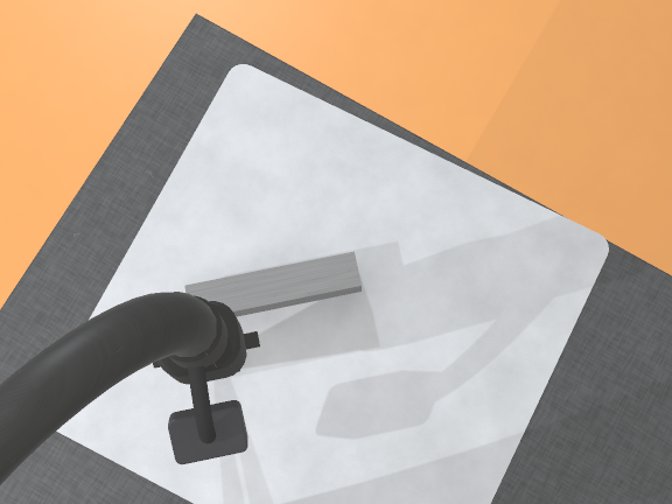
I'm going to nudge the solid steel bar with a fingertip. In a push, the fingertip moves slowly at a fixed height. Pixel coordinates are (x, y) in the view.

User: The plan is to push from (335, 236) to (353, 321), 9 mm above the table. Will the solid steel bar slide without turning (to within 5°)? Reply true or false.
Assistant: false
